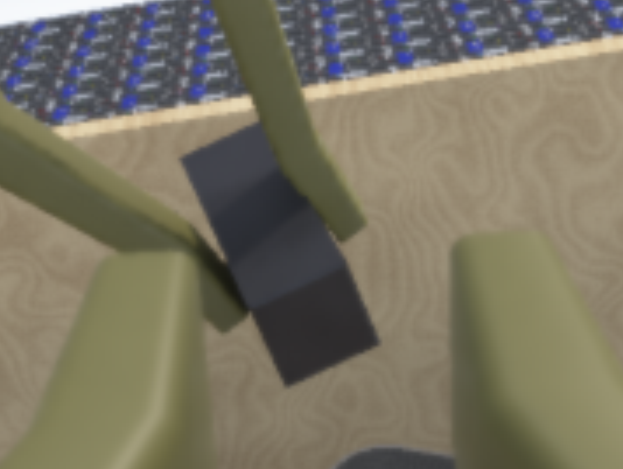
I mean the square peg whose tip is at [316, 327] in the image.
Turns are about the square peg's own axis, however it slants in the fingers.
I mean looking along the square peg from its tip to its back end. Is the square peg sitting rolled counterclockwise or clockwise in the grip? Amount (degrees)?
clockwise, 16.2°
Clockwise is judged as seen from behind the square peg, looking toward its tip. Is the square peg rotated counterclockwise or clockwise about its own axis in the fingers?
counterclockwise
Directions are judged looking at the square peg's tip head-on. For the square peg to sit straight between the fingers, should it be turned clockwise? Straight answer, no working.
no
